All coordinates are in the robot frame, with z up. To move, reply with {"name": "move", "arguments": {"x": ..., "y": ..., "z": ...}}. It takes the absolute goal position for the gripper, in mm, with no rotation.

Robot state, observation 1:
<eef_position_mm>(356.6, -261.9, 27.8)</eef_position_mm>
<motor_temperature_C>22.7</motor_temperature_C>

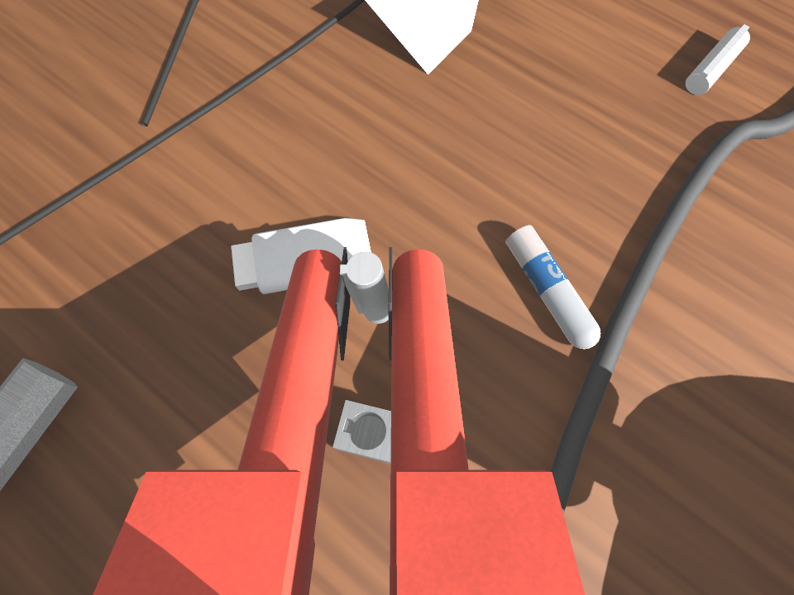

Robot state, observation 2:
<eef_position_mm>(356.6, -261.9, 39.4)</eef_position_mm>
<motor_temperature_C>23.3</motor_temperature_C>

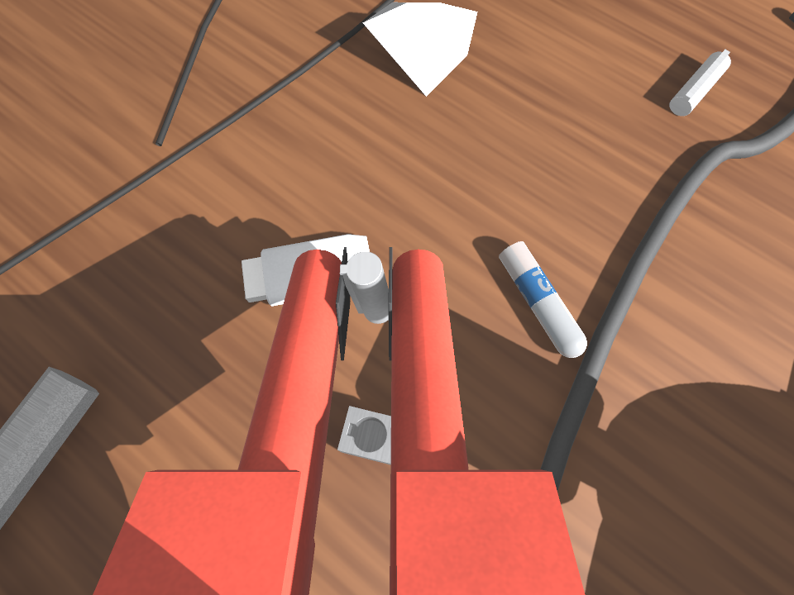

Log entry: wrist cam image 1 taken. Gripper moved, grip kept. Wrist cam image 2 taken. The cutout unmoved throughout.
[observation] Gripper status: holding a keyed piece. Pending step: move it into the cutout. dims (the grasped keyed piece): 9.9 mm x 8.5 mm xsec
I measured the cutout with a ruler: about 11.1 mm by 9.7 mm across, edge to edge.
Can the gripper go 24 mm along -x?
{"name": "move", "arguments": {"x": 332.6, "y": -261.9, "z": 39.4}}
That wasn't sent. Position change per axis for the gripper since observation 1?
(0.0, 0.0, 11.6)
